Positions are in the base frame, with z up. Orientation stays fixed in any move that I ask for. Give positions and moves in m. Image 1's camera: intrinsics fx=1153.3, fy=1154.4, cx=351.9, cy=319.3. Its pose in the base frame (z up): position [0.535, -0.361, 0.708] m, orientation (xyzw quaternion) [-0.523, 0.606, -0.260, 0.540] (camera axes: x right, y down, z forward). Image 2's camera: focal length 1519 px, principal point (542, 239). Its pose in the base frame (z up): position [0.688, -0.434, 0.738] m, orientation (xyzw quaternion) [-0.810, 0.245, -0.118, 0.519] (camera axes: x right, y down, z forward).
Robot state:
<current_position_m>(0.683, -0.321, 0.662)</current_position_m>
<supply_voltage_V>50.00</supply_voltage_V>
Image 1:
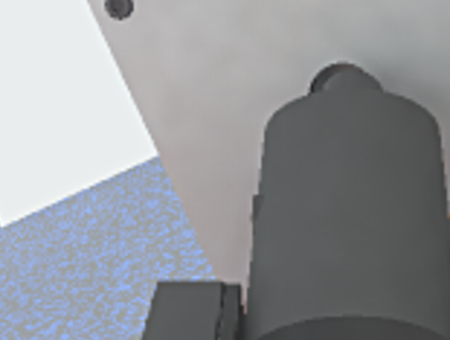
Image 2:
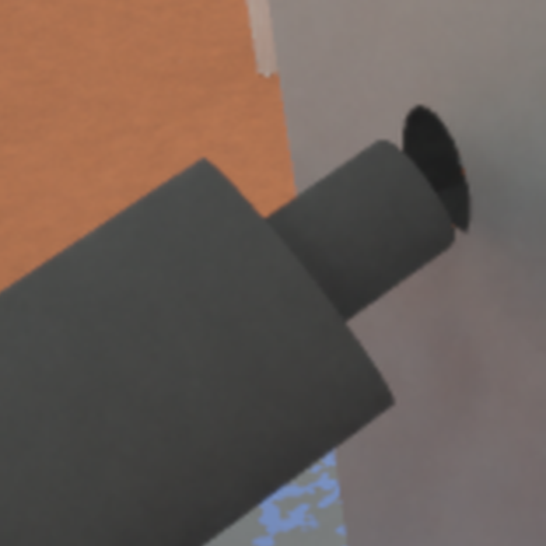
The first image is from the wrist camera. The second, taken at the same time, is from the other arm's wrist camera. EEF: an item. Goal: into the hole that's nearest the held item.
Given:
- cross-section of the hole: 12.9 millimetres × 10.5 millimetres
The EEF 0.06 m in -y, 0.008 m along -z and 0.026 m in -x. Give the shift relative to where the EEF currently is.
(-0.026, -0.060, -0.008)
